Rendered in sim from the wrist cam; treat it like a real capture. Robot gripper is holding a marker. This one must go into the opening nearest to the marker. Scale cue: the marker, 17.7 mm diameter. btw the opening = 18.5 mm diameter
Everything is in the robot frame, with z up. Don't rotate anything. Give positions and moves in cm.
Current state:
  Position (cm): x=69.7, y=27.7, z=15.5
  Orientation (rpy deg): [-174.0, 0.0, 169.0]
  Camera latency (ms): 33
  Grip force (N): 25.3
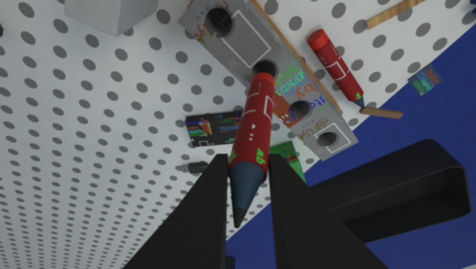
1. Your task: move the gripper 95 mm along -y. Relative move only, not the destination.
x=0.0, y=-9.5, z=0.0
